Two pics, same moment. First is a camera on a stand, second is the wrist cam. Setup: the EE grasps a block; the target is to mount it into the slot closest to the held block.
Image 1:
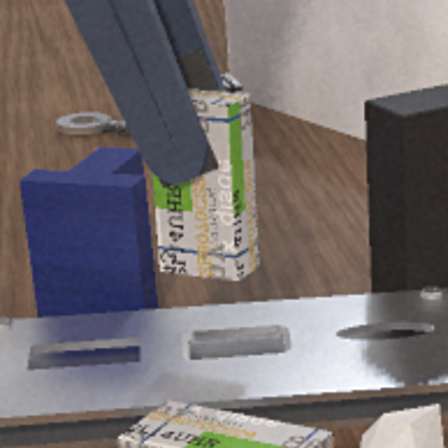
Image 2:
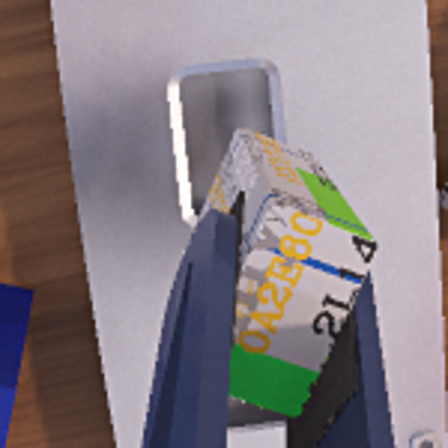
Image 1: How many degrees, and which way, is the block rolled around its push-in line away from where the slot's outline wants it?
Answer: 29° clockwise.

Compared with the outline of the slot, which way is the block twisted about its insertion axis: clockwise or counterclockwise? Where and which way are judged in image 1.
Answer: It's twisted clockwise.

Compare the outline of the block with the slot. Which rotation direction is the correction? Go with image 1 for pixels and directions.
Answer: Counterclockwise

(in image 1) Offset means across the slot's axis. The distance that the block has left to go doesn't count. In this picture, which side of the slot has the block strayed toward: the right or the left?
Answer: It has strayed toward the left.

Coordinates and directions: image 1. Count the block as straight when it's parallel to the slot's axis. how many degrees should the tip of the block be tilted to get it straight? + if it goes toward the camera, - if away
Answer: -2°
